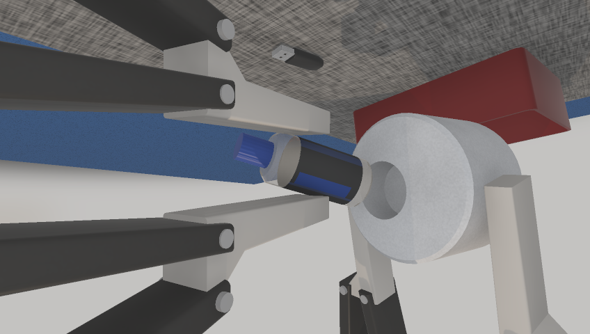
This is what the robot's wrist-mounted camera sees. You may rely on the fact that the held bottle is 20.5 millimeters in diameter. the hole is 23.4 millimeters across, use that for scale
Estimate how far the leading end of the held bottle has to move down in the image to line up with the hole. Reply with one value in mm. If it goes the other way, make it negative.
3
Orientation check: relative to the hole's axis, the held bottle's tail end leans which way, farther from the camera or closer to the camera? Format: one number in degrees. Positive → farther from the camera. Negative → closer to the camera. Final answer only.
13
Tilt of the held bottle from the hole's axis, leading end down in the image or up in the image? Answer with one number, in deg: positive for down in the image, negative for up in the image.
17
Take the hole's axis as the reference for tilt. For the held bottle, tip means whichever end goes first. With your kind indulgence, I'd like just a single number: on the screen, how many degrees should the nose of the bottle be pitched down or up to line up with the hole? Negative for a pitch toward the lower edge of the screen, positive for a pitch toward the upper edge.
+17°
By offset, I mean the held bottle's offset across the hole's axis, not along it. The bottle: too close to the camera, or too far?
Too far
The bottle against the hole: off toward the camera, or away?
away
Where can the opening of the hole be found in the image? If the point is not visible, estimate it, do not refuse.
[381, 190]
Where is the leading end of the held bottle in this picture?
[360, 184]
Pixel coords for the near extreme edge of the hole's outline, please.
[406, 189]
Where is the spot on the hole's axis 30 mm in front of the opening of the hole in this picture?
[325, 193]
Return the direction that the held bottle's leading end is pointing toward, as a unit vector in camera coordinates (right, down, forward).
[0.89, 0.28, 0.36]
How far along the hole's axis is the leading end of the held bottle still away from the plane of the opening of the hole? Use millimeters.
3 mm
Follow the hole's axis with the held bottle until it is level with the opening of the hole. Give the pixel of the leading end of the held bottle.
[365, 183]
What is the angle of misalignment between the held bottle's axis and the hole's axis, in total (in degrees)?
21°
